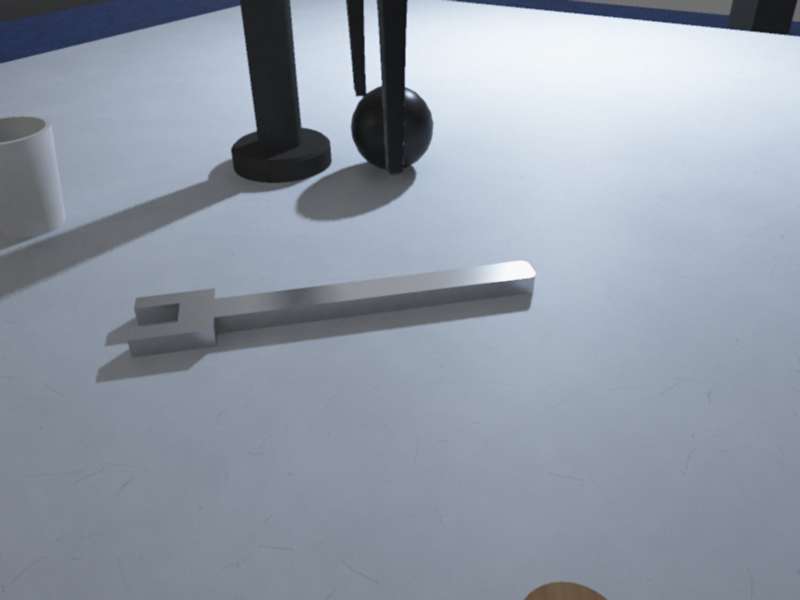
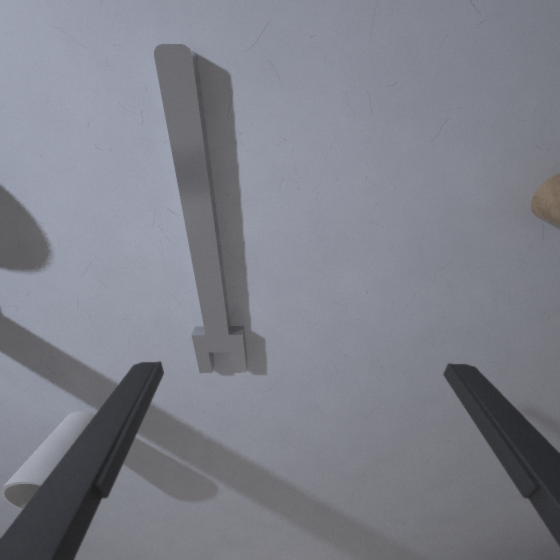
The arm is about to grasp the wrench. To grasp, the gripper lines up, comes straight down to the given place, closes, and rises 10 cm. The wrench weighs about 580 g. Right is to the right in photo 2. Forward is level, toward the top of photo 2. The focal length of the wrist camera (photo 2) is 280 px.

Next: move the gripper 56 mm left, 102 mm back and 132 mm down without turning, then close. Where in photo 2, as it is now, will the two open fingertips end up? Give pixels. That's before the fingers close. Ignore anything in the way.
[176, 337] and [279, 337]

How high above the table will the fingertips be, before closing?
6 mm

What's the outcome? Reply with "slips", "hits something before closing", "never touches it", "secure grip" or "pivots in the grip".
pivots in the grip

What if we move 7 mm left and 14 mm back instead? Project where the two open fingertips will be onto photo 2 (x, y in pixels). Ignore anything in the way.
[150, 394] and [414, 395]

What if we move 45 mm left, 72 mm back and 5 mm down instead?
[104, 467] and [303, 467]

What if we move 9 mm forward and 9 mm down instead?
[166, 329] and [439, 331]

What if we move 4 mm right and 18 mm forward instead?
[163, 323] and [474, 326]
